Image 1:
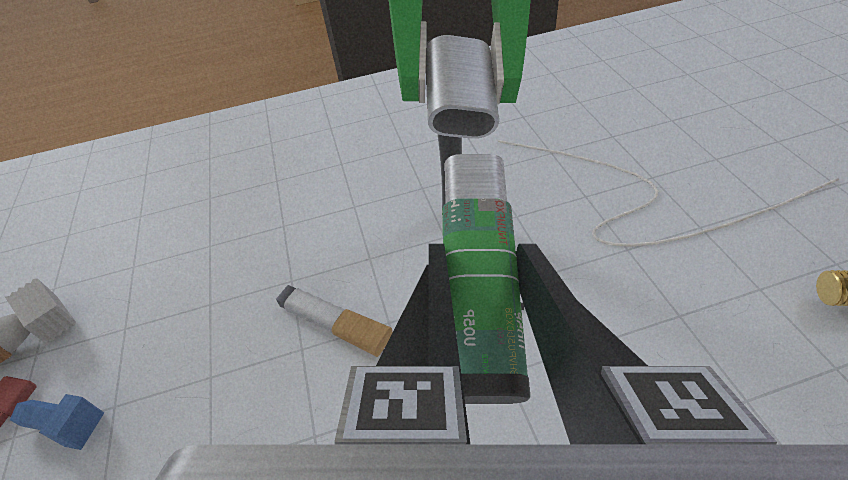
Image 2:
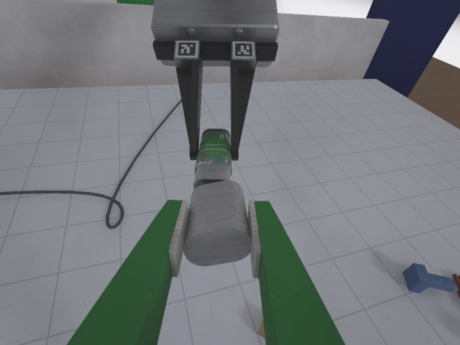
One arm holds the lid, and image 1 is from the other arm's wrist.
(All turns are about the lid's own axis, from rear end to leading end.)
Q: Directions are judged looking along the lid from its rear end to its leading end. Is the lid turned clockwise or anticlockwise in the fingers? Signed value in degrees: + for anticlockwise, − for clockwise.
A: 11

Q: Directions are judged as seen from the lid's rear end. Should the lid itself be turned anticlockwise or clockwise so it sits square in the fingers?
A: clockwise

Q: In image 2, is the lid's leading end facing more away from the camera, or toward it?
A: away

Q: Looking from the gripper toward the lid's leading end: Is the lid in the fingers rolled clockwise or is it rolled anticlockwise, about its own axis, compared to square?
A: anticlockwise

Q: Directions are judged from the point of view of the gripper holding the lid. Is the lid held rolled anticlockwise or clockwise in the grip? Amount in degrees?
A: anticlockwise, 11°
